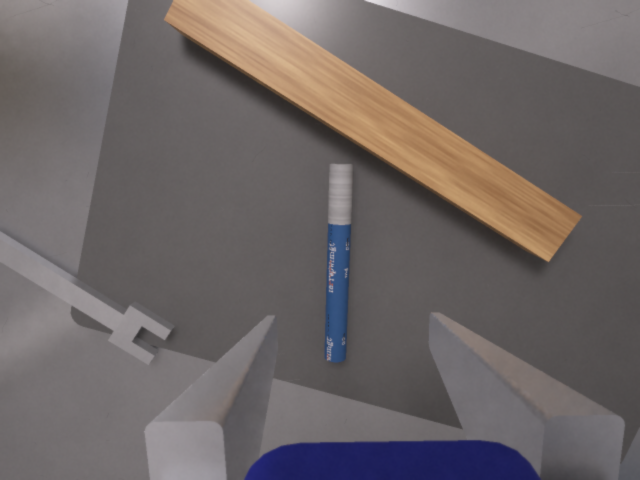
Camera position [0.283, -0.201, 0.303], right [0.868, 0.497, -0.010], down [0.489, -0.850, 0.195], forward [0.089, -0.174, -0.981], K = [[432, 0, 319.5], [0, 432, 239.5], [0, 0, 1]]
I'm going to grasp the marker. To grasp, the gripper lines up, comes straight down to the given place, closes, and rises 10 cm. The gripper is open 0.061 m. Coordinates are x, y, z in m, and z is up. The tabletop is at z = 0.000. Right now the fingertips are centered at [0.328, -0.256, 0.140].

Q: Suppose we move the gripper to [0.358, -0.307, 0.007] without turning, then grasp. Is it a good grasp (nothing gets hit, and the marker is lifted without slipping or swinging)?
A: Yes

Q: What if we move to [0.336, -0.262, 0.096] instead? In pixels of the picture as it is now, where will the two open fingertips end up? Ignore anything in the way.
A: [295, 313] and [415, 311]

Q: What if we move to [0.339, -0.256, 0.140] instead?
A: [299, 344] and [450, 341]

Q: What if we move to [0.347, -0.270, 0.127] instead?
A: [302, 367] and [441, 364]

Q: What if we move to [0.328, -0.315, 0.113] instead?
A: [225, 407] and [350, 406]
